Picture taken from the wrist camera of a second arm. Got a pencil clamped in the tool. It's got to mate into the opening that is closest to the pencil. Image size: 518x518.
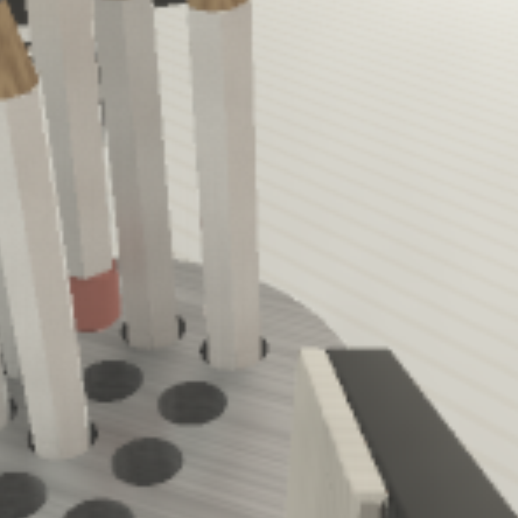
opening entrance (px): [109, 380]
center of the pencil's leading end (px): [90, 318]
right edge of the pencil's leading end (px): [115, 315]
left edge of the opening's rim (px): [75, 385]
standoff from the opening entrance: 13.9 mm
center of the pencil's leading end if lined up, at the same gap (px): [101, 317]
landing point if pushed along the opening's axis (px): [98, 381]
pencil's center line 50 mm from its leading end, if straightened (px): [54, 40]
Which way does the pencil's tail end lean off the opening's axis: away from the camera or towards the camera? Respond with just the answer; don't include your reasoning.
away
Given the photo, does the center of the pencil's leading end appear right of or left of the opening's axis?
left
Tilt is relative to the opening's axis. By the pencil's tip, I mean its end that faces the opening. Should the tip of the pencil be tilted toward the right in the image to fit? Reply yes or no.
yes
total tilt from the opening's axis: 2°
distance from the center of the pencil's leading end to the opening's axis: 1.9 mm
